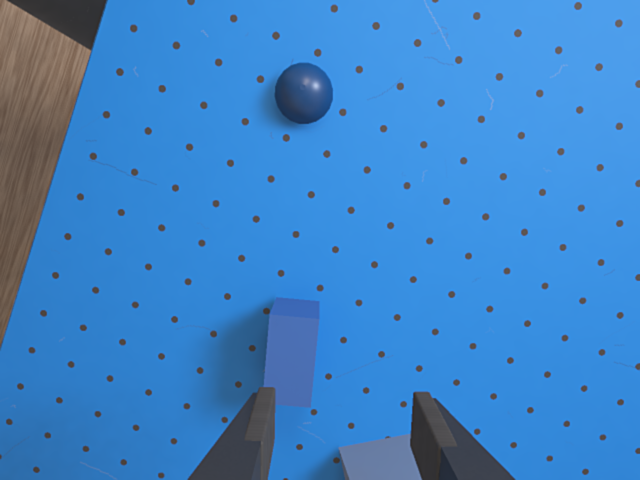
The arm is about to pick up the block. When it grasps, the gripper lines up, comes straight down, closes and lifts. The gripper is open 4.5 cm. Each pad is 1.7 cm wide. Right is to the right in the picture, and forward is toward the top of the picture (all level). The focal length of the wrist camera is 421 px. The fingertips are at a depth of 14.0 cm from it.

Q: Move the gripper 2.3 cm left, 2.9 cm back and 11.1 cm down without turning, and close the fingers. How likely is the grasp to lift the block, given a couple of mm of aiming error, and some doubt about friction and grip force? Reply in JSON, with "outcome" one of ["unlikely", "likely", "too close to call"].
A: {"outcome": "likely"}

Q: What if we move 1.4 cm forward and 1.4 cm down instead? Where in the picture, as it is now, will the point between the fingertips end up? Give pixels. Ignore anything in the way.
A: (341, 360)

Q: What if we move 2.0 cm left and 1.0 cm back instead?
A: (283, 443)

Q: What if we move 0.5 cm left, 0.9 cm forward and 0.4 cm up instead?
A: (327, 396)

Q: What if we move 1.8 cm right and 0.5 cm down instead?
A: (395, 409)

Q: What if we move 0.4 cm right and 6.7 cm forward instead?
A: (357, 213)

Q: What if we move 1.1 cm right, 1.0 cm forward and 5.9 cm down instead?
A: (360, 328)

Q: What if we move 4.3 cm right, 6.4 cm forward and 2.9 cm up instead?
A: (529, 232)
